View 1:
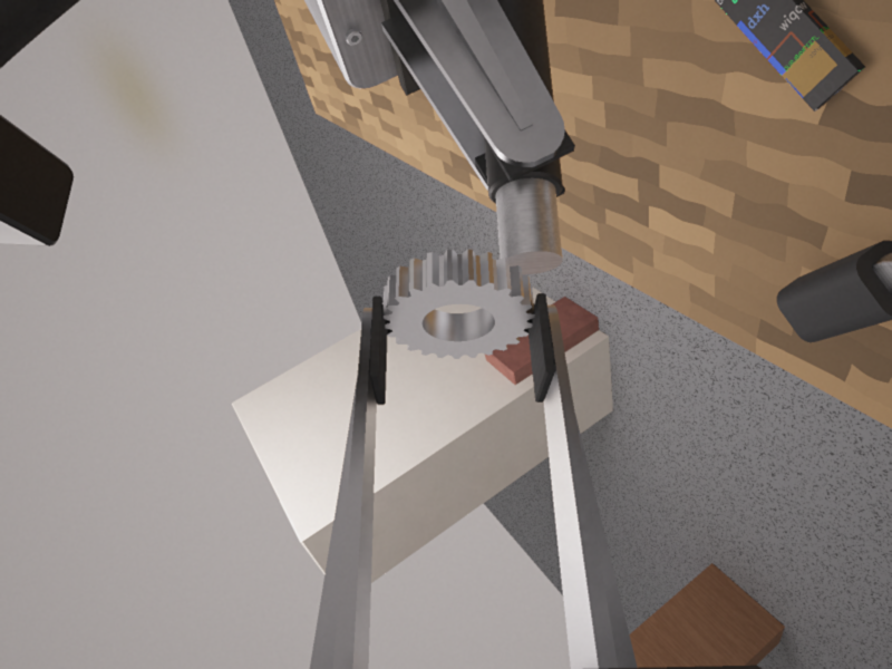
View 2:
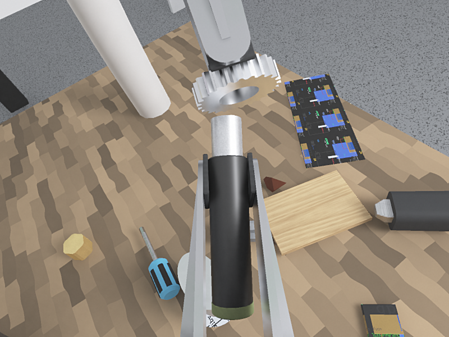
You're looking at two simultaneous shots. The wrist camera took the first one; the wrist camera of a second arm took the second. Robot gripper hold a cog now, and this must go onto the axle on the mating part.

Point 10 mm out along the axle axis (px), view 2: (225, 98)
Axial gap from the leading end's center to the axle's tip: 4.6 mm
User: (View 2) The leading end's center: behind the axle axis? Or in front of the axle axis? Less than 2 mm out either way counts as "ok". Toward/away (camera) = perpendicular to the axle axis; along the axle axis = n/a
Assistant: In front
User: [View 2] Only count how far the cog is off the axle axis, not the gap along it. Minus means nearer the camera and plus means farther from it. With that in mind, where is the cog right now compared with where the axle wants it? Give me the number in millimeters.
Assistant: -17.0 mm
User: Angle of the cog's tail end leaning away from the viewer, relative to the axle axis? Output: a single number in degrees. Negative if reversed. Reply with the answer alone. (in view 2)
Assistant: -1
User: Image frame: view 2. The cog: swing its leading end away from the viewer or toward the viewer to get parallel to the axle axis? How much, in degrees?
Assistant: Toward, 1 degree
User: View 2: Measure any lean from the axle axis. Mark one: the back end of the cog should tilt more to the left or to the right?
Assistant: right
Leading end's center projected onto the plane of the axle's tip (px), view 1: (456, 276)
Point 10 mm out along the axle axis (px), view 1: (535, 305)
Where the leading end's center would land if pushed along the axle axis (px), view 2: (239, 107)
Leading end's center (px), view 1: (457, 294)
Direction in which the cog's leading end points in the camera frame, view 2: [0.28, 0.95, -0.11]
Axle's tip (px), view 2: (226, 119)
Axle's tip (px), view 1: (531, 263)
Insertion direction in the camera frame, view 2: [0.03, 0.99, -0.12]
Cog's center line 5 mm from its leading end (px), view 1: (458, 312)
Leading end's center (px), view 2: (239, 95)
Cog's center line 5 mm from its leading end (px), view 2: (235, 84)
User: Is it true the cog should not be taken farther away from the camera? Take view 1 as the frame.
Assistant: Yes
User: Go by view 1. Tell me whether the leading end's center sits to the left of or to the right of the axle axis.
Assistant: Left
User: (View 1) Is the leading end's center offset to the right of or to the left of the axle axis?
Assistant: Left
